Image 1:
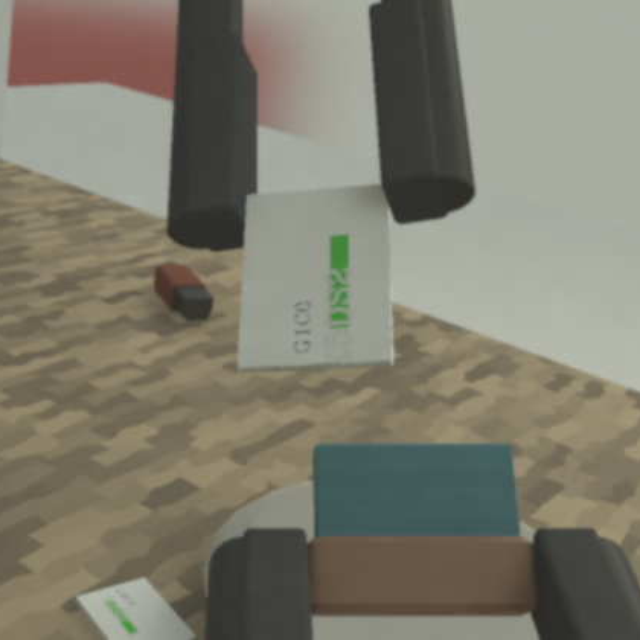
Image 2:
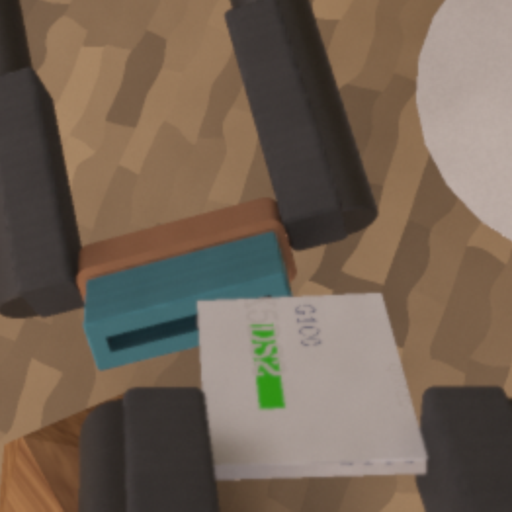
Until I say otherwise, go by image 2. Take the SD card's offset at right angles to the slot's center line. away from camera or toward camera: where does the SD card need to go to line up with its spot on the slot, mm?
away from camera, 8 mm
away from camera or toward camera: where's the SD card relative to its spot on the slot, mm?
toward camera, 8 mm
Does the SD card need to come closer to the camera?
No.
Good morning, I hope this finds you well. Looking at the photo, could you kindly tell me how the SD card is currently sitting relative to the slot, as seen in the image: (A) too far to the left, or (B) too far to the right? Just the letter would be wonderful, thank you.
B
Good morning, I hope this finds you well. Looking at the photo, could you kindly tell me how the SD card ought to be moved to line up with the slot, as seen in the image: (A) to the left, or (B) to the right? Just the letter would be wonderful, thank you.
A
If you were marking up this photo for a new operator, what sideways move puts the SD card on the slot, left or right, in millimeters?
Left, 14 mm
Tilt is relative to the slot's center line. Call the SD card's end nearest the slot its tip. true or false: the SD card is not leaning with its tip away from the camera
true
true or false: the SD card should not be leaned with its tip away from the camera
false
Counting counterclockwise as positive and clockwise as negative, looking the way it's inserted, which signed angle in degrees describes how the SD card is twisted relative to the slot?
-12.5°
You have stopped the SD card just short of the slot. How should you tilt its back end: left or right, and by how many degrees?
Right, 1.5°
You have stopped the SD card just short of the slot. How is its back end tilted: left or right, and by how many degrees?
Left, 1.5°
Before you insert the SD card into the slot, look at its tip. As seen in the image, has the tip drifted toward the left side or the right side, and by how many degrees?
The right side, 1.5 degrees
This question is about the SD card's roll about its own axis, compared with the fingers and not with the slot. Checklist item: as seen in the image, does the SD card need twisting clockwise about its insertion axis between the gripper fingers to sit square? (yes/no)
Yes
